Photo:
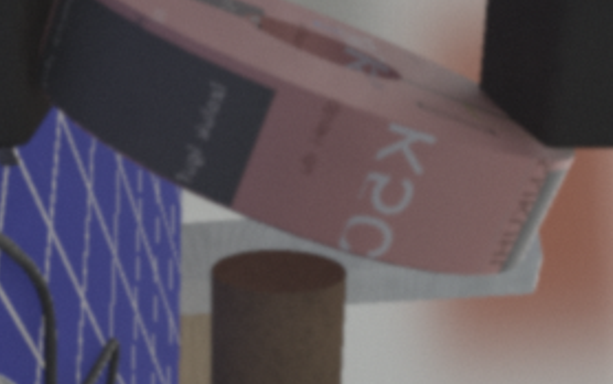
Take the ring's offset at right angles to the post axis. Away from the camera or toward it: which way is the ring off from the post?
away
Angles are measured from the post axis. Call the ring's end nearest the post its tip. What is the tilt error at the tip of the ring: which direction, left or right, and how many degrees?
Left, 20°
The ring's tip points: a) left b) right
a
